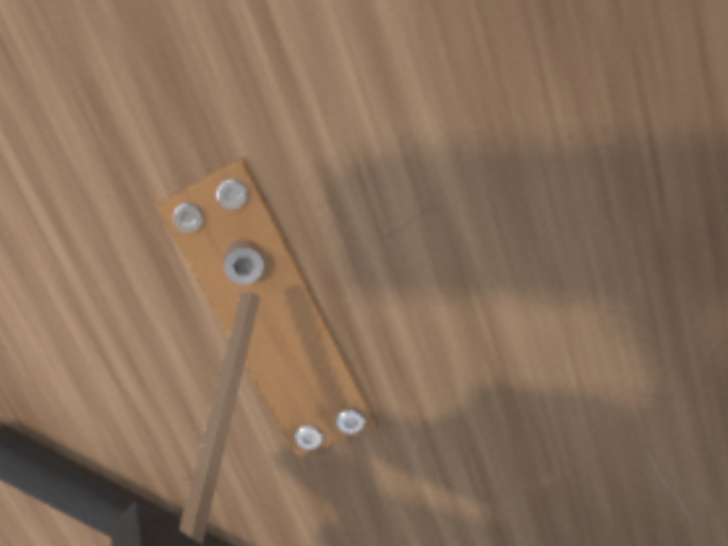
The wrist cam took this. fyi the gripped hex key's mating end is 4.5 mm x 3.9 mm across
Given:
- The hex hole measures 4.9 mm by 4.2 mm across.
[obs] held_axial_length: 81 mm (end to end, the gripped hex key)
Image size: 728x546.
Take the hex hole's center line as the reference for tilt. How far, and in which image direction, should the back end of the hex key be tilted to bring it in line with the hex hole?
12° to the right
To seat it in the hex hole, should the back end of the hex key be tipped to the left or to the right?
right
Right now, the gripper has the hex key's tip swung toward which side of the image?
Right
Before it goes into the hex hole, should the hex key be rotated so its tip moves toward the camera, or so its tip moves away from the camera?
It should be rotated so its tip moves away from the camera.
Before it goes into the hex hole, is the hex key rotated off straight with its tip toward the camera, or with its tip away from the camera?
It's rotated with its tip toward the camera.
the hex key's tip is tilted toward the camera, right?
yes
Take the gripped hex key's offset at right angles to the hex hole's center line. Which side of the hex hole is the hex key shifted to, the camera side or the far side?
The far side, 1.2 mm.
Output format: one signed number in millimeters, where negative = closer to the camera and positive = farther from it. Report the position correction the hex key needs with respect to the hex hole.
-1.2
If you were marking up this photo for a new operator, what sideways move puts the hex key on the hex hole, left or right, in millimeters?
Left, 0.9 mm
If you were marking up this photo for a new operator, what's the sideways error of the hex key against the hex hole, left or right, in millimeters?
Right, 0.9 mm
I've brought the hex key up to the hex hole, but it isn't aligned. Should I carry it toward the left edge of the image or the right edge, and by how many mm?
The left edge, 0.9 mm
